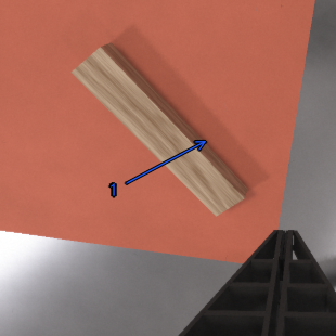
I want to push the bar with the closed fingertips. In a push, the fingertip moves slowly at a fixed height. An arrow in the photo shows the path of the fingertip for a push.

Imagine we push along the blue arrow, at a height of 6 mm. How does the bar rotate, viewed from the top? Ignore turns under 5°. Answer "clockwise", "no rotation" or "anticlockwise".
anticlockwise
